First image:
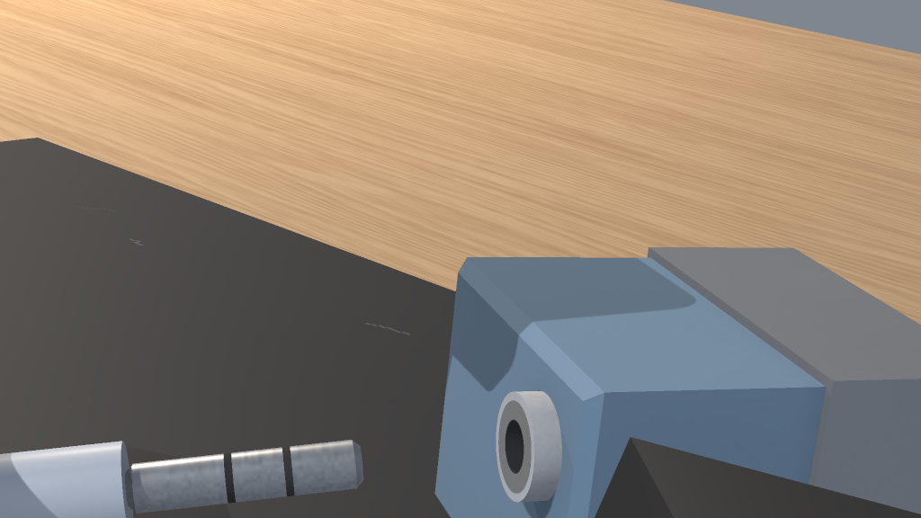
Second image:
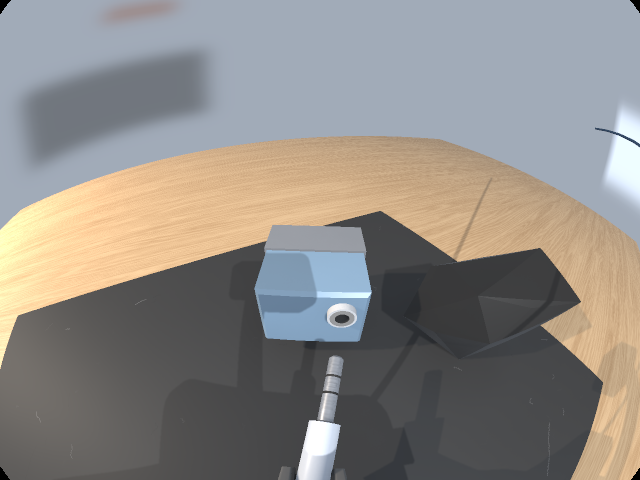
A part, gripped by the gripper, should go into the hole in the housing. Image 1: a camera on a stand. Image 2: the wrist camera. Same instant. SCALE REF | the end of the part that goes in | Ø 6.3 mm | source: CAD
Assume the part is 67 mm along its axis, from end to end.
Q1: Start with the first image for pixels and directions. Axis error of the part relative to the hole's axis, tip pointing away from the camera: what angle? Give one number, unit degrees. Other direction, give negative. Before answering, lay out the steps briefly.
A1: If it were straight, the part would be seen about 75° from end-on
It's seen about 87° from end-on
Its tail end leans 87 - 75 = 12° further from the camera, so its tip points nearer to the camera
Final answer: -12
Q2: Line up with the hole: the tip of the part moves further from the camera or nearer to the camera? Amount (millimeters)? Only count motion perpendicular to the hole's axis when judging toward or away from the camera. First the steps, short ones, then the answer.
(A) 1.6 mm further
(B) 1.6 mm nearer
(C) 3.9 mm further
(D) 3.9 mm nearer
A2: The first image: tip at (361, 463), hole at (514, 446)
The second image: tip at (336, 357), hole at (342, 319)
Let g be the gap along the axis, d the offset away from the first image's camera, and s the offset downward in the first image
s ≈ 1.4 mm
In the first image it looks 19.9 mm out along the axis: 0.94 g + 0.35 d = 19.9
In the second image it looks -3.3 mm across the axis (right is positive): -0.95 d + 0.31 s = -3.3
Solving: g = 19.7 mm, d = 3.9 mm
Final answer: D
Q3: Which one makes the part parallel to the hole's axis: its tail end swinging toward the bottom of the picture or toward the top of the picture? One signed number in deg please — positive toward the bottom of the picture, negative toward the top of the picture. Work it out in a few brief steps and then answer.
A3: Tip at (361, 463)
30 mm back along its center line: (127, 489)
If it were straight, that would be at (127, 472)
The difference has a component of 17.4 px toward the bottom of the picture
At about 8.03 px/mm, that's 17.4 / 8.03 = 2.2 mm
Its tail end leans asin(2.2 / 30) = 4° that way, so its tip points toward the top of the picture
Final answer: -4
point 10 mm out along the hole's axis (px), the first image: (442, 449)
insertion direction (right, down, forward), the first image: [0.95, 0.00, 0.32]
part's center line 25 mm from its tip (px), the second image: (326, 411)
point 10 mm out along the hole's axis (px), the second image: (343, 335)
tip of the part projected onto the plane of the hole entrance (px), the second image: (335, 322)
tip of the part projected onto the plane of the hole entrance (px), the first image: (504, 457)
